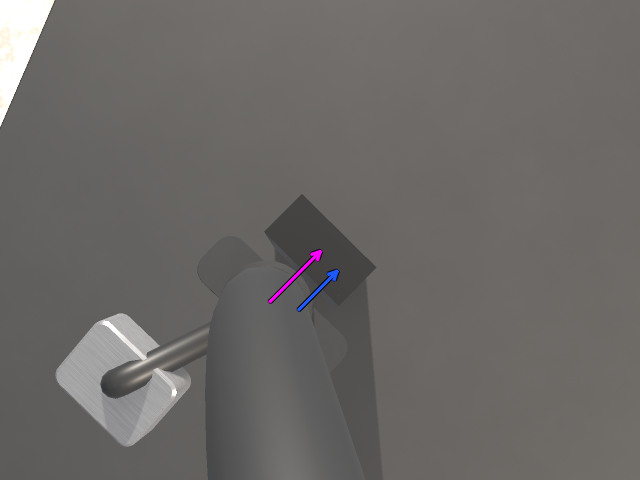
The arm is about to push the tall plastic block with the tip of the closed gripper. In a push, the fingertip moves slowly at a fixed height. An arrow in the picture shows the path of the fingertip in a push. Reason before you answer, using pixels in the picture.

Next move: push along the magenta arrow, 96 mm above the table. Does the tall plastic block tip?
Center of mass: [320, 256]
Path: [270, 301] to [320, 251]
The push is 96 mm up, and the edge of the base is 16 mm past the center of mass.
Tipping takes table friction over about 0.2, and most tables have more.
Answer: Yes.
